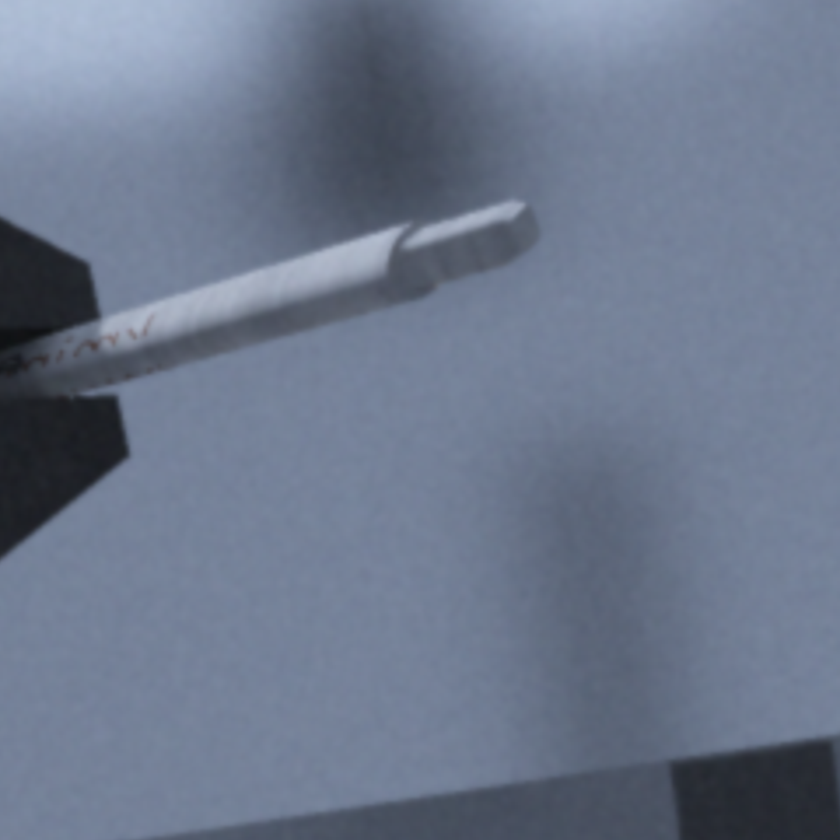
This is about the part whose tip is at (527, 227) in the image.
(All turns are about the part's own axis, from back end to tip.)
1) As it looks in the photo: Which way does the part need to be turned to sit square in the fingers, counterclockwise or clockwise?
Clockwise
